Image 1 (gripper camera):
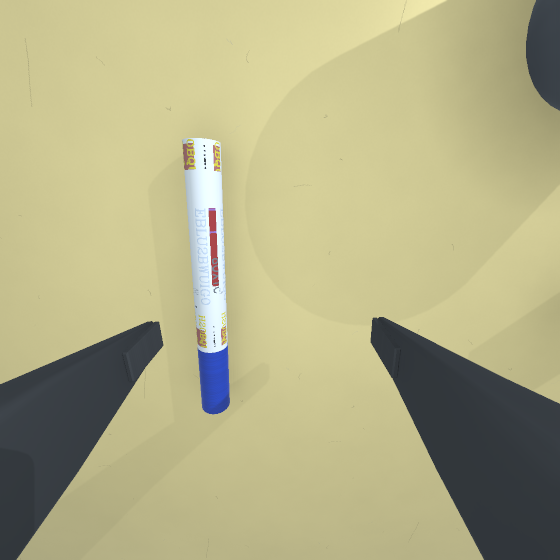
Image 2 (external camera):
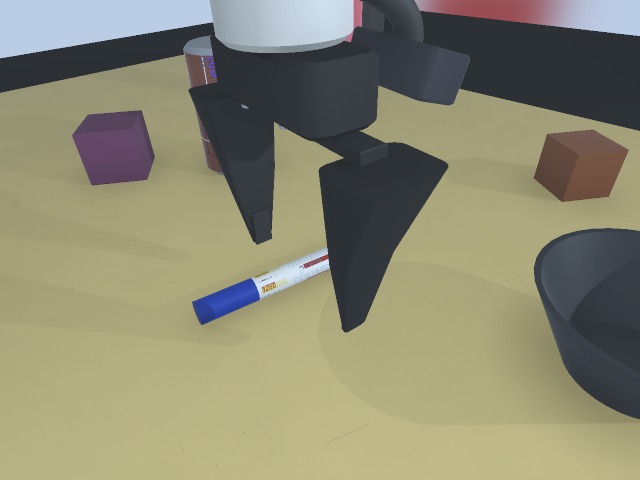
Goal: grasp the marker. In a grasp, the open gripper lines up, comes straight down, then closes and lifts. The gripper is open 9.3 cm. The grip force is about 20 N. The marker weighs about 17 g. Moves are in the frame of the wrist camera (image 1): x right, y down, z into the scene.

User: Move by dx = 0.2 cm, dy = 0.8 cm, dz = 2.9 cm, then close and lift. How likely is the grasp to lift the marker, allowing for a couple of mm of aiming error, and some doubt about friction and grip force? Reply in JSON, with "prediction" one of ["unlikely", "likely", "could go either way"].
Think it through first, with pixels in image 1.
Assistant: Open fingertips: [189, 336] and [356, 334]
Their height above the table: 0.5 cm
Way in: clear.
The fingers overlap it by 1.1 cm from their tips.
Width at the pads: 1.8 cm
Once gripped, the pads press on it head-on.
Weight: about 17 g
Center of mass: [210, 294], 2.8 cm horizontally from the middle of where it's gripped
The pads can hold that.
Answer: {"prediction": "likely"}

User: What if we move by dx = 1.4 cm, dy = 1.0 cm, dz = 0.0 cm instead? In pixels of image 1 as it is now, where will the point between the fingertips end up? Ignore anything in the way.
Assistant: [297, 354]

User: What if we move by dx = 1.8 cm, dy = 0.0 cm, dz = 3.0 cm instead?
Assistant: [300, 320]
